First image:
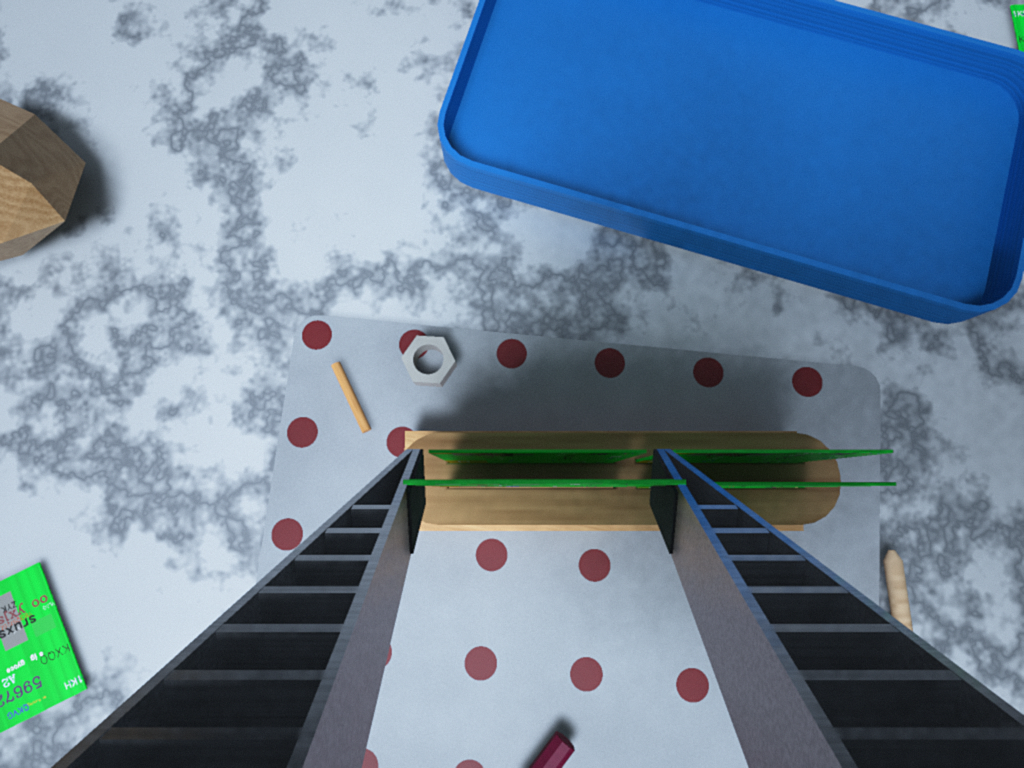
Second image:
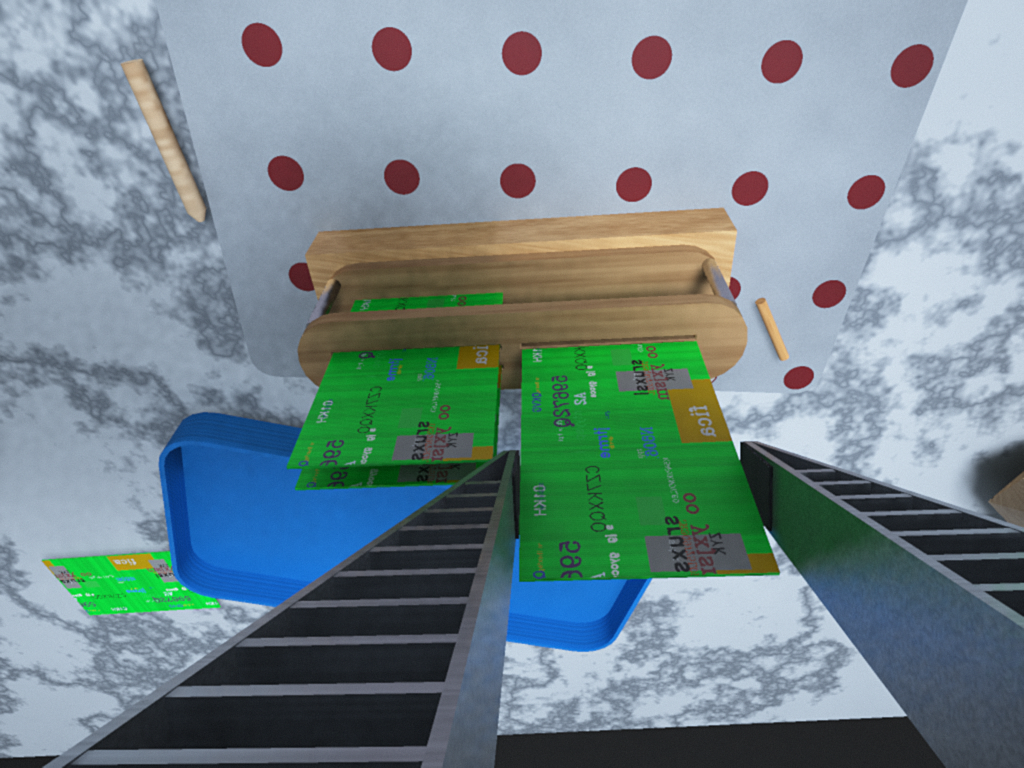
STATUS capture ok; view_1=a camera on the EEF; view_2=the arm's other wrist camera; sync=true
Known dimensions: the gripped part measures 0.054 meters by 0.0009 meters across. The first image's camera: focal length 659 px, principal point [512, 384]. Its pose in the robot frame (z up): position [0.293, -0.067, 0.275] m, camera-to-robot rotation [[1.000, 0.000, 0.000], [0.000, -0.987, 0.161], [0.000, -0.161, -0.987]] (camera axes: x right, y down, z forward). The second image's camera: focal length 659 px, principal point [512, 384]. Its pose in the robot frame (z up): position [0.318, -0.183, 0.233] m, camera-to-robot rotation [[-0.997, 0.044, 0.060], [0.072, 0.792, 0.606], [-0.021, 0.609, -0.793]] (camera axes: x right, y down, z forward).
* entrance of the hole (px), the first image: [531, 485]
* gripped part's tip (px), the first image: [531, 485]
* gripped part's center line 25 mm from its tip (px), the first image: [534, 485]
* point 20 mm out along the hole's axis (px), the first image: [533, 485]
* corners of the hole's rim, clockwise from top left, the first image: [450, 483], [612, 483], [612, 487], [450, 487]
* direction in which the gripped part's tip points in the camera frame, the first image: [0.00, 0.16, 0.99]
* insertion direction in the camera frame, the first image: [0.00, 0.16, 0.99]
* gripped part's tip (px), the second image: [608, 346]
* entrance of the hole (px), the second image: [607, 341]
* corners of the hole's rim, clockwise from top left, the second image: [524, 344], [691, 336], [691, 339], [525, 347]
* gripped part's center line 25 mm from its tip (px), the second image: [617, 396]
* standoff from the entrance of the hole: 2.4 mm
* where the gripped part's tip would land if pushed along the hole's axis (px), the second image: [607, 341]
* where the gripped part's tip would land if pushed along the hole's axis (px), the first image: [531, 485]

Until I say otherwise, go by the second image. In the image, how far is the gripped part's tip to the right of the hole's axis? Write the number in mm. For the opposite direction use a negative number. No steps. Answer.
0.1

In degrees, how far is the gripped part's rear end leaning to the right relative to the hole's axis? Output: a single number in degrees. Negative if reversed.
0.0
